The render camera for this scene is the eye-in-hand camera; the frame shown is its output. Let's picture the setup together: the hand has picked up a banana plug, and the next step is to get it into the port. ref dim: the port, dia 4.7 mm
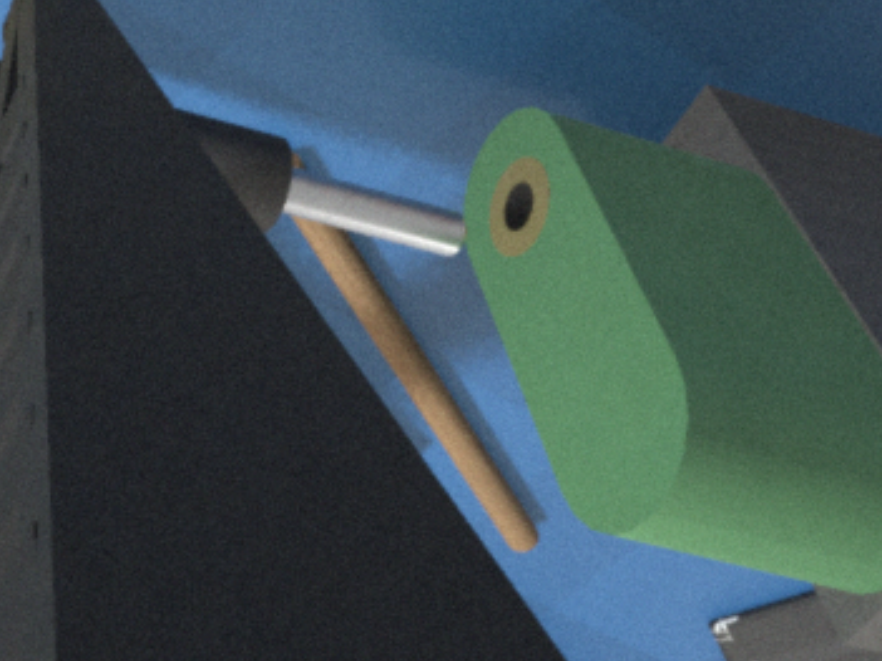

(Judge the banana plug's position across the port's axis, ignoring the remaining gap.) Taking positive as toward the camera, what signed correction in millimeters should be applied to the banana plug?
-5 mm
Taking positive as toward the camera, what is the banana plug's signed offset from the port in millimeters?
+5 mm
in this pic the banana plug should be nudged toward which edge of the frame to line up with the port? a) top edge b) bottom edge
a
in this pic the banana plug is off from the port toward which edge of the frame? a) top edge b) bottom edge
b
